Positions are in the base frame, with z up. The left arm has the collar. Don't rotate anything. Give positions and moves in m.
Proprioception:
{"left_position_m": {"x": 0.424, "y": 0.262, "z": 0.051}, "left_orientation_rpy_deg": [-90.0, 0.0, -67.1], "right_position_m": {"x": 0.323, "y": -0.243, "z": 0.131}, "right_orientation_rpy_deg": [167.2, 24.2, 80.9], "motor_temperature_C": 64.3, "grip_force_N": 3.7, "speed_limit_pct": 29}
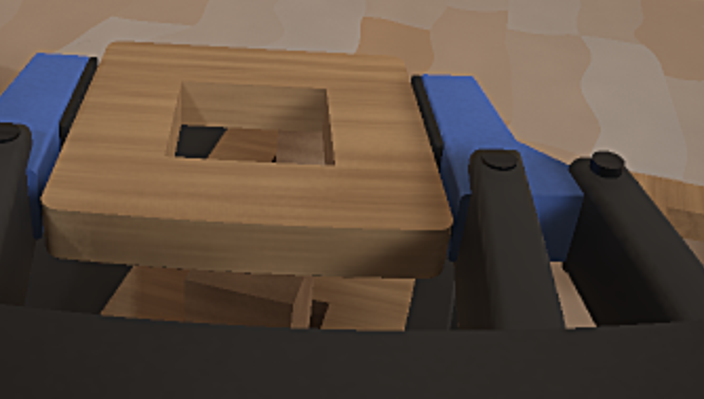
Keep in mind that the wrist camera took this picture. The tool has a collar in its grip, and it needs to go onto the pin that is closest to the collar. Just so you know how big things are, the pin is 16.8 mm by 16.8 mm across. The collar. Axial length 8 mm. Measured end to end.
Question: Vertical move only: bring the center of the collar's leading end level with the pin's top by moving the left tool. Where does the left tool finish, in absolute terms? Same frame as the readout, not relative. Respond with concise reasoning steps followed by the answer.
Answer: Now at {"x": 0.424, "y": 0.262, "z": 0.051}
Move by {"x": 0.000, "y": 0.000, "z": -0.017}
x: 0.424 + 0.000 = 0.424
y: 0.262 + 0.000 = 0.262
z: 0.051 - 0.017 = 0.034
=> {"x": 0.424, "y": 0.262, "z": 0.034}
